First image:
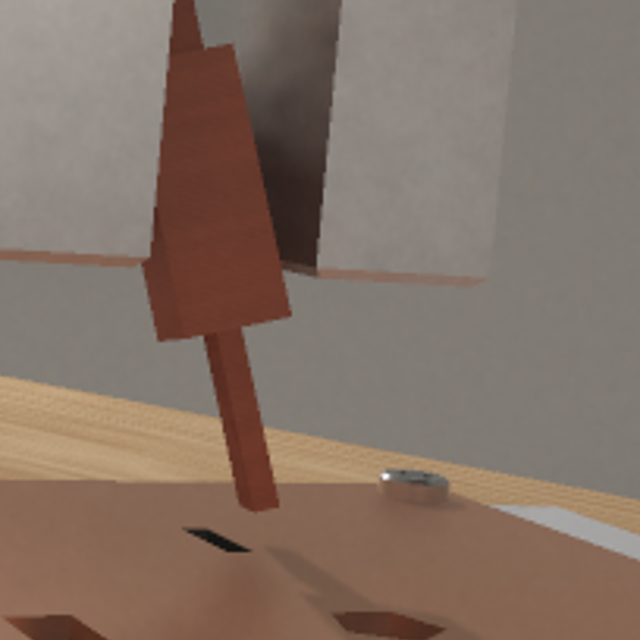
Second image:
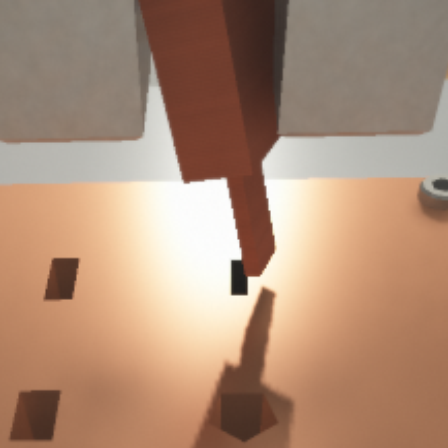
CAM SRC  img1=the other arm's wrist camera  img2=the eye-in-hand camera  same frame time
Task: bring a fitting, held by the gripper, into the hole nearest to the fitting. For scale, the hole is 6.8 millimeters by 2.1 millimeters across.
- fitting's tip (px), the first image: [259, 506]
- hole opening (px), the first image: [216, 540]
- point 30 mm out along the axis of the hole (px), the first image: [255, 112]
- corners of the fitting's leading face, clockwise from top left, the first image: [239, 506], [263, 500], [280, 507], [254, 513]
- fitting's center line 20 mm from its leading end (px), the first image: [199, 227]
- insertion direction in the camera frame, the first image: [-0.09, 1.00, 0.04]
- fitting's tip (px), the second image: [261, 263]
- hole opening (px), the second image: [238, 276]
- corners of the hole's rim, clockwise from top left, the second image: [229, 259], [246, 258], [248, 294], [230, 294]
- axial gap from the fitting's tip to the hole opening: 2.6 mm
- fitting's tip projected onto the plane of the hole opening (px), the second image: [260, 282]
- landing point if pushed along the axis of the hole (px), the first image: [255, 543]

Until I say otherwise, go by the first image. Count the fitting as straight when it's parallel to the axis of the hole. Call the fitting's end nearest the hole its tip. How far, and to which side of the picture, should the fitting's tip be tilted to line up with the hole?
17° to the left

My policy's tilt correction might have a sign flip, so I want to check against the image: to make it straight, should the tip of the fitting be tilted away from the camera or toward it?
The tip should be tilted away from the camera.

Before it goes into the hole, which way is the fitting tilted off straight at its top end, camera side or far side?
Far side

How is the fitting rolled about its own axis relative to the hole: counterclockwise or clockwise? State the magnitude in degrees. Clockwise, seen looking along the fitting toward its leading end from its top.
18 degrees clockwise

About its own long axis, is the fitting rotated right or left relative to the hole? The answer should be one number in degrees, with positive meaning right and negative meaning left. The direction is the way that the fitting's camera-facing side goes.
-18

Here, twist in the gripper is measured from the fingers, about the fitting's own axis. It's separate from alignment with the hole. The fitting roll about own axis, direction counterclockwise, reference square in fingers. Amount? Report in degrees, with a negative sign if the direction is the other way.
-19

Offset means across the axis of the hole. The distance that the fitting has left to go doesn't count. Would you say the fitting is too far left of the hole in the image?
No
